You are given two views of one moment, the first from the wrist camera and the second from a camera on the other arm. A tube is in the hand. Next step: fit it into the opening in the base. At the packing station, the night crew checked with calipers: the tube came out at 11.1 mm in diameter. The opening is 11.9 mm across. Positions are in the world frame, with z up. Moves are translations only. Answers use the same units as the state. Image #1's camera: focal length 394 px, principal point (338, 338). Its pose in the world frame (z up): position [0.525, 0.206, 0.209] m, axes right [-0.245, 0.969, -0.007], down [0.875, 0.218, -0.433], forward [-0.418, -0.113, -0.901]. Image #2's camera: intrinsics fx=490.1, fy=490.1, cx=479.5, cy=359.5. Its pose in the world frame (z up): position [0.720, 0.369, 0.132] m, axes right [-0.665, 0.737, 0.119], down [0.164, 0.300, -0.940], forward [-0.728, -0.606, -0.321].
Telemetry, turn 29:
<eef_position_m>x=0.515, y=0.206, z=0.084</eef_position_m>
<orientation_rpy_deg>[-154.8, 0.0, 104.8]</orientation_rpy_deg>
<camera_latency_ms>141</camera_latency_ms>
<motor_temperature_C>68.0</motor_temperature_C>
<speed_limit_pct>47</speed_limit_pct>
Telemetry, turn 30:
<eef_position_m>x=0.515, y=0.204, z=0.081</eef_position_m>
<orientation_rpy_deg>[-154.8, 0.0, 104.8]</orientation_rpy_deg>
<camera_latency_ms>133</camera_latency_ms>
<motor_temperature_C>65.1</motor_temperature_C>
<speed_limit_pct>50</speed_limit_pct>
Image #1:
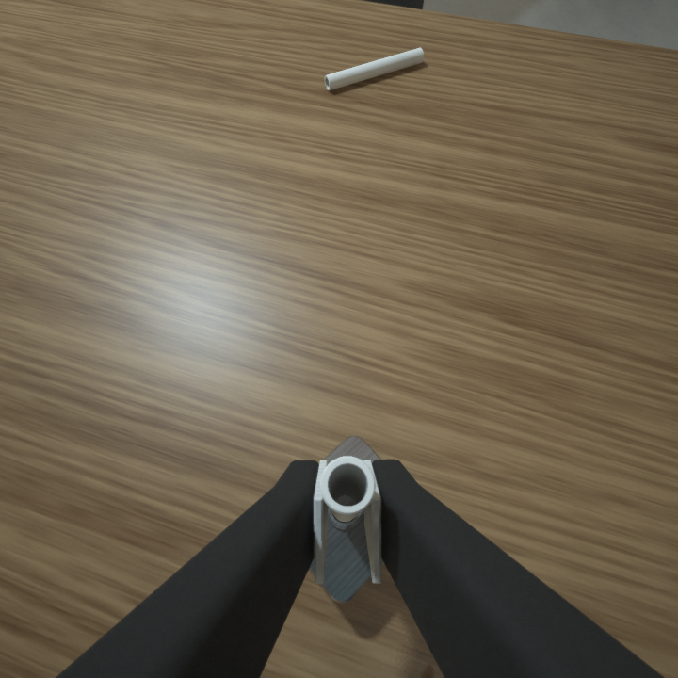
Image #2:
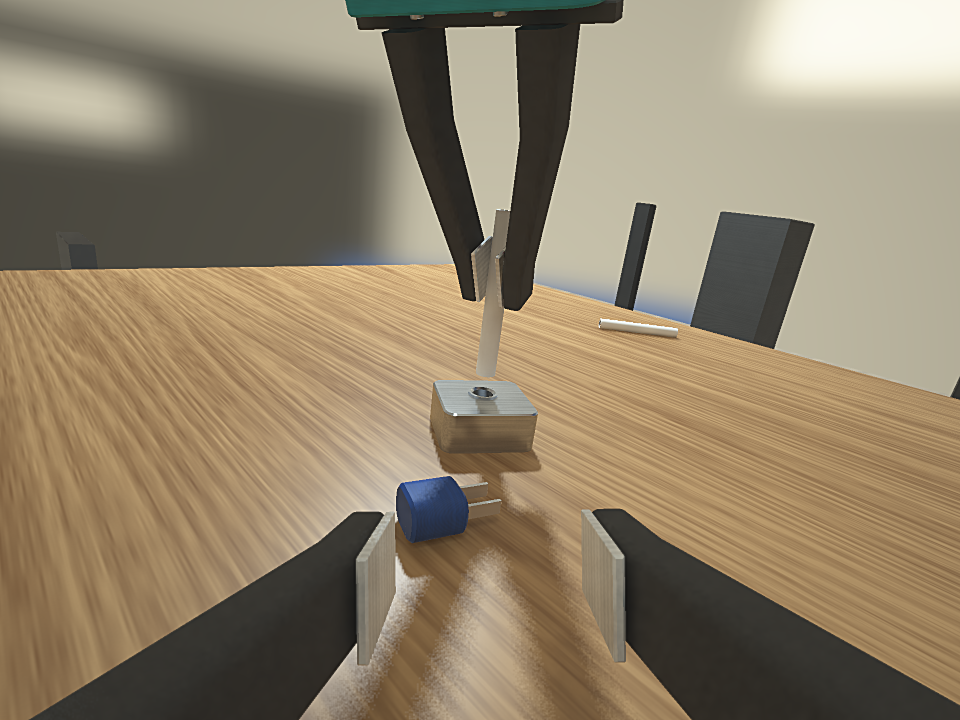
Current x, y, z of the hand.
x=0.515, y=0.204, z=0.081
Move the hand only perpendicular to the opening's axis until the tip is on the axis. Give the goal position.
x=0.515, y=0.204, z=0.081
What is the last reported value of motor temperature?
65.1 C
